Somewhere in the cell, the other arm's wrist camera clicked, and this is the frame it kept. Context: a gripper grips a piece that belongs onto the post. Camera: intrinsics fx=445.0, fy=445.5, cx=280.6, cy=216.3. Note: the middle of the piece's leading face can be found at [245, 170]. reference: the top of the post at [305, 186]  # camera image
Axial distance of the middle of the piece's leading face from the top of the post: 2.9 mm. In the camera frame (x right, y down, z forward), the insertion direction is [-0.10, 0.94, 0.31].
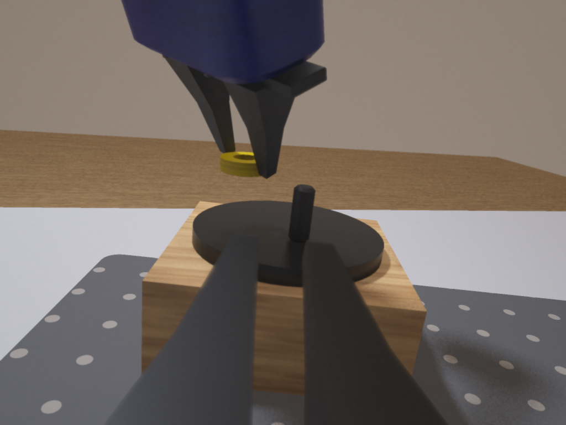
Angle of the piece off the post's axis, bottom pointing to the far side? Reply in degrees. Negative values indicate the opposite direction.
+1
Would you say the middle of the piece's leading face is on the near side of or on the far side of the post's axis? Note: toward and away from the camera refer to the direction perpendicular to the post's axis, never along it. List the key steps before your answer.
Bottom at [245, 170], post at [305, 186]
Gap along the axis ≈ 2.9 mm
Pushed straight on, it lands at [244, 175]
Its miss has a component of 4.6 px to the far side
Scale that way ≈ 0.43 px/mm
Offset = 4.6 / 0.43 = 10.7 mm
So: Far side
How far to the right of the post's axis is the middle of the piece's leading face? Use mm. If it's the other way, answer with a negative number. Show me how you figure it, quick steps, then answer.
Bottom at [245, 170], post at [305, 186]
Gap along the axis ≈ 2.9 mm
Pushed straight on, it lands at [244, 175]
Its miss has a component of 60.9 px left
Scale that way ≈ 1.8 px/mm
Offset = 60.9 / 1.8 = 33.8 mm
So: -33.8
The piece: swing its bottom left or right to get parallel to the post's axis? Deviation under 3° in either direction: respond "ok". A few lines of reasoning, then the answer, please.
Bottom at [245, 170]
10 mm back along its center line: [246, 152]
If it were straight, that would be at [246, 152]
The difference has a component of 0.5 px left
At about 1.8 px/mm, that's 0.5 / 1.8 = 0.3 mm
Its top leans asin(0.3 / 10) = 2° that way, so its bottom points right
So: ok
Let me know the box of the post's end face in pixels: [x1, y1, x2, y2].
[297, 184, 312, 188]
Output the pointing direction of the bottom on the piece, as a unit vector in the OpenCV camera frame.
[-0.07, 0.94, 0.33]
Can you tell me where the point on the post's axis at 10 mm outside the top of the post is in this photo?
[307, 168]
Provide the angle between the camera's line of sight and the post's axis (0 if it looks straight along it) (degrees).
76
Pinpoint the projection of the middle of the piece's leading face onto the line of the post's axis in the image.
[305, 181]
